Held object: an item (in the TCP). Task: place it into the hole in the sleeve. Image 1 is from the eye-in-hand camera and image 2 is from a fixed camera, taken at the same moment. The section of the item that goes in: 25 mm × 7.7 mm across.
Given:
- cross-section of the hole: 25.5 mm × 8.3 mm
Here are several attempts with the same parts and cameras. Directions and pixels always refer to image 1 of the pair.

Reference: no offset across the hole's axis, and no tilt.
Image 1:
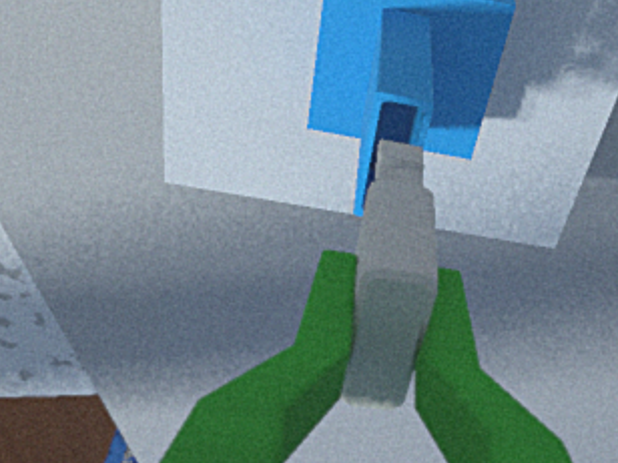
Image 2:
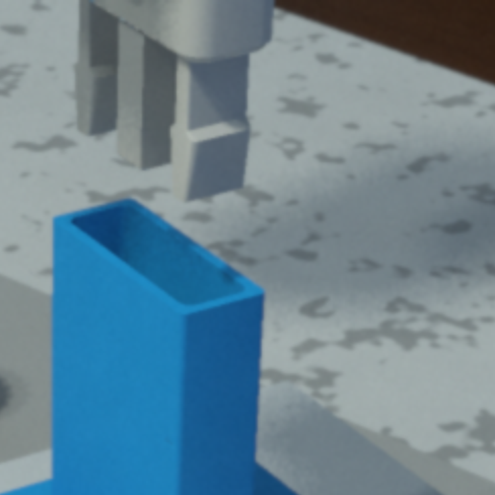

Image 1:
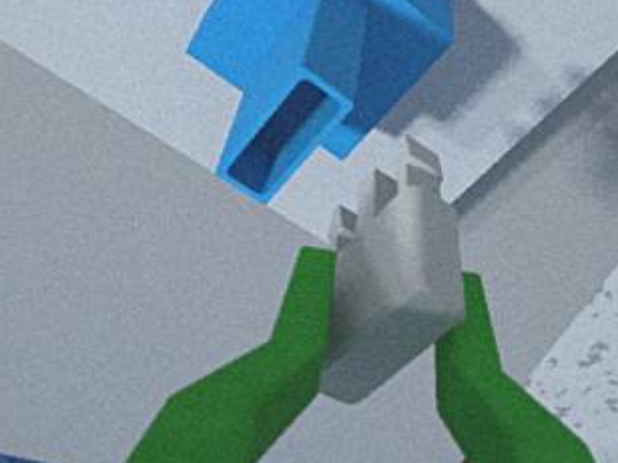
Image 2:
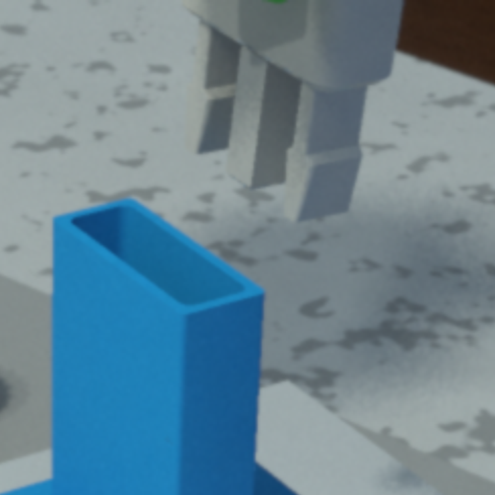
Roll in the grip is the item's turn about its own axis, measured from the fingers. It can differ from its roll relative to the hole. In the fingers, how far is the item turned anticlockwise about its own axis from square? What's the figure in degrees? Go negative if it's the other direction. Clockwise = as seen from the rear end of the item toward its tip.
-27

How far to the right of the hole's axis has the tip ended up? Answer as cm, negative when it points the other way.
1.9

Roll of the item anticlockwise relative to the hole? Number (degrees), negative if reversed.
1

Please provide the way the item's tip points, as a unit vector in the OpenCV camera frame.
[-0.06, -0.74, 0.67]

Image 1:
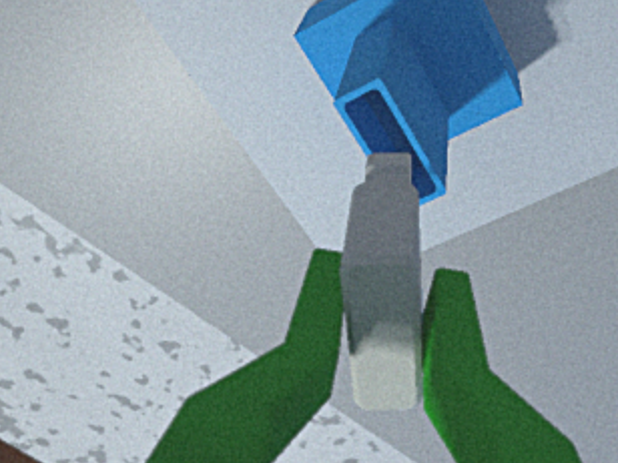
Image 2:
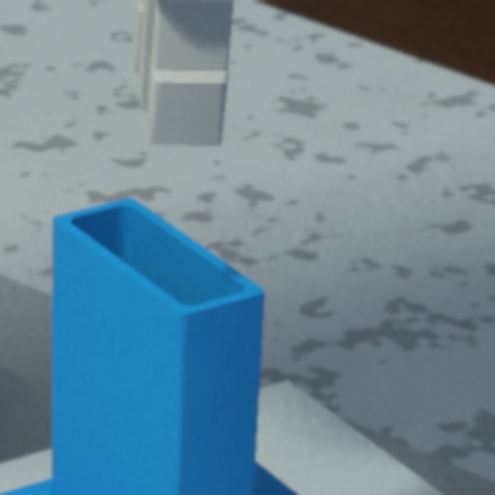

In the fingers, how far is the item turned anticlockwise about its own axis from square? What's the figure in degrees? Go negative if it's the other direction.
13

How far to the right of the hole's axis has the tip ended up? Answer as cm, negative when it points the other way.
0.2

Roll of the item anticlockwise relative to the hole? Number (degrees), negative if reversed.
-27

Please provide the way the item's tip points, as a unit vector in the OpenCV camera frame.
[-0.04, -0.60, 0.80]
